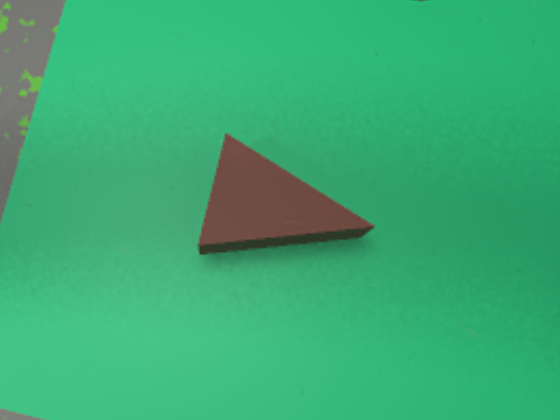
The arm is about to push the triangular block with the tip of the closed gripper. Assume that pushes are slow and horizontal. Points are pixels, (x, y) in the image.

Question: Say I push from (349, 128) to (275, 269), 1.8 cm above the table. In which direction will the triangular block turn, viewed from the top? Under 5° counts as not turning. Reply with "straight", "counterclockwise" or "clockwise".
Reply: clockwise
